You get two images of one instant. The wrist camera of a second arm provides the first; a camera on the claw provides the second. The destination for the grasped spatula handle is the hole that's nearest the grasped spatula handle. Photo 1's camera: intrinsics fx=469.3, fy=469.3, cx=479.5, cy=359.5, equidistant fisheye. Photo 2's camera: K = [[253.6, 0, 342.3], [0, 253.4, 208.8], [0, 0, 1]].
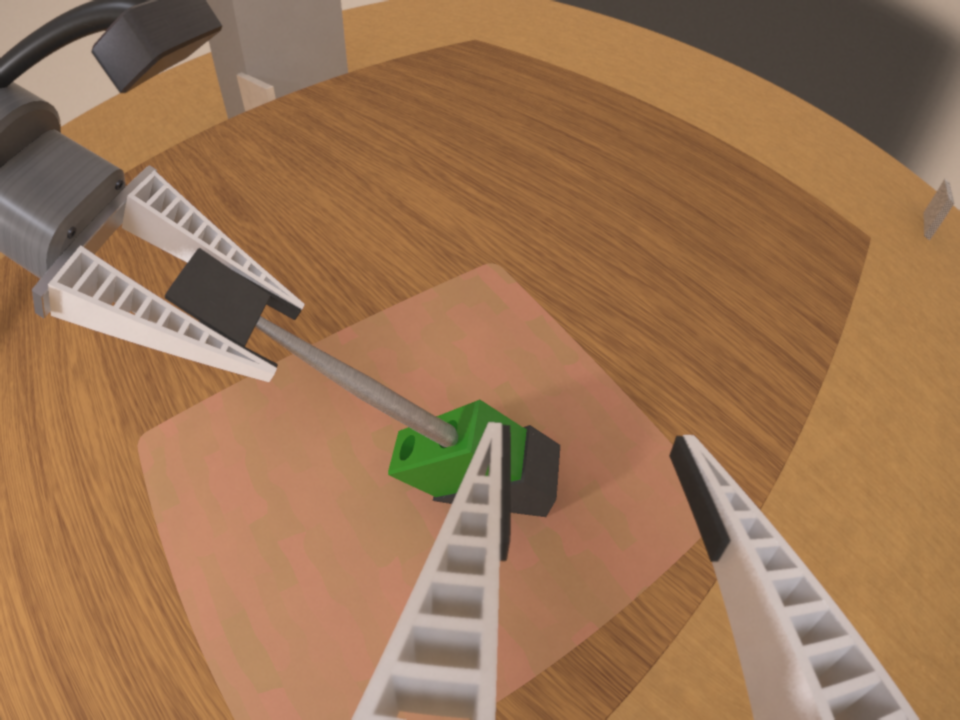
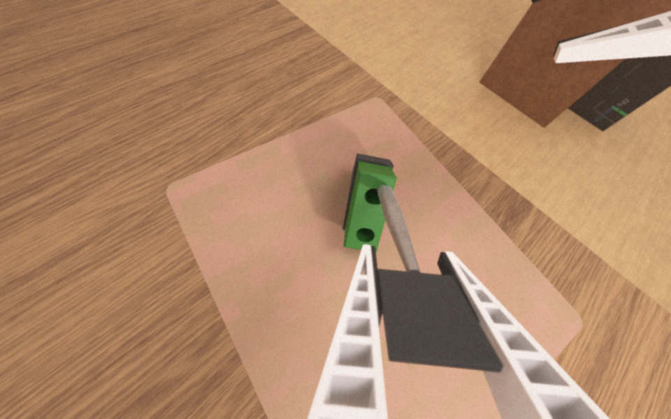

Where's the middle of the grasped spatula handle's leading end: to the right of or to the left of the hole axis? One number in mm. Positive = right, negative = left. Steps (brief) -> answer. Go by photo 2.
Leading end at [384, 189], hole at [374, 196]
Gap along the axis ≈ 1.4 mm
Pushed straight in, it lands at [384, 188]
Its miss has a component of 11.3 px right
Scale that way ≈ 1.2 px/mm
Offset = 11.3 / 1.2 = 9.4 mm
Final answer: +9.4

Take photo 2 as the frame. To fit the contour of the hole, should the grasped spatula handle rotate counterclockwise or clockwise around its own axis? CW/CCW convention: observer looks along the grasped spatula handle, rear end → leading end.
clockwise

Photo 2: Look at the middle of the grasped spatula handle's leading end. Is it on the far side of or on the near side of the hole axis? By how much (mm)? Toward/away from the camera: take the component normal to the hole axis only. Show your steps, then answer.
Photo 2: leading end at [384, 189], hole at [374, 196]
Photo 1: leading end at [454, 439], hole at [448, 434]
Let g be the gap along the axis, d the offset away from photo 2's camera, and s the offset to the right in photo 2
s ≈ 9.5 mm
In photo 2 it looks -4.3 mm out along the axis: 0.33 g + 0.94 d - 0.06 s = -4.3
In photo 1 it looks -4.4 mm out along the axis: 0.84 g + 0.27 d - 0.46 s = -4.4
Solving: g = 1.4 mm, d = -4.5 mm
Final answer: near side, 4.5 mm

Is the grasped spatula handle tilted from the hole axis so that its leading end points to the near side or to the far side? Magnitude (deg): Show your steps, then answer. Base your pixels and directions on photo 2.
If it were straight, the grasped spatula handle would be seen about 18° from end-on
It's seen about 18° from end-on
Its rear end leans 18 - 18 = 0°
Final answer: 0°

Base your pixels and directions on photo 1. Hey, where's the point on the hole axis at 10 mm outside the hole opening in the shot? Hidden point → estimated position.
[434, 426]

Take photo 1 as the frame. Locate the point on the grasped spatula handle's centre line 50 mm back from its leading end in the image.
[378, 395]

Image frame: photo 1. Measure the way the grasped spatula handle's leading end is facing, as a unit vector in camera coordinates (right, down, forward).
[0.70, 0.50, 0.51]

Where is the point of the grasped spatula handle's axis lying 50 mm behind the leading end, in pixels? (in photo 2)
[392, 212]

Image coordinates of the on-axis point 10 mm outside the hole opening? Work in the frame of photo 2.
[375, 200]

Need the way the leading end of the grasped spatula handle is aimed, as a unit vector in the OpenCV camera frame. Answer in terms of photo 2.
[0.05, -0.37, 0.93]

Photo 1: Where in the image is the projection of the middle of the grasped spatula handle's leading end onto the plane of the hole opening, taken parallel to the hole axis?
[456, 440]

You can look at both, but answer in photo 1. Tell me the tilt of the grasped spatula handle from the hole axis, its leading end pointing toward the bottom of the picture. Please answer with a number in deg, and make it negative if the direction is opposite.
0
